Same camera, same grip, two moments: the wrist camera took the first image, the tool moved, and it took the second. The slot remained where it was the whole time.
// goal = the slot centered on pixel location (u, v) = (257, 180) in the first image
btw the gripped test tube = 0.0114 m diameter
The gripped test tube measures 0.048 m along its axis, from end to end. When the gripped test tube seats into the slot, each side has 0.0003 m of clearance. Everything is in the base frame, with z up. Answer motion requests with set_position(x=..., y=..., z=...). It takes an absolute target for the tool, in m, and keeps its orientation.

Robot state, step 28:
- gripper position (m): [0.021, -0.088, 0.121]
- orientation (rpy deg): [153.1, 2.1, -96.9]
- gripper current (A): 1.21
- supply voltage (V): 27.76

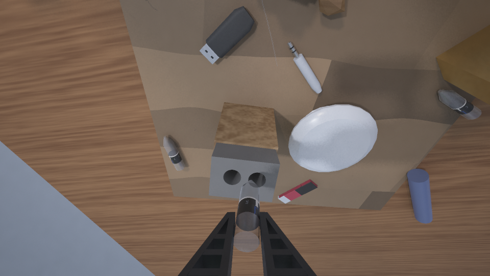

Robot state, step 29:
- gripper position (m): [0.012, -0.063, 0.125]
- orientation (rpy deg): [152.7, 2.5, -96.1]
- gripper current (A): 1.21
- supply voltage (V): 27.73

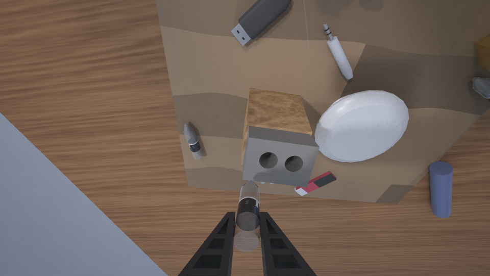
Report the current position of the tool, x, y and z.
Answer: [0.012, -0.063, 0.125]
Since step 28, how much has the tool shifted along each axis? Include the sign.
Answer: [-0.009, 0.025, 0.004]
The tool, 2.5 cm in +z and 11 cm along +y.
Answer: set_position(x=0.012, y=0.047, z=0.150)
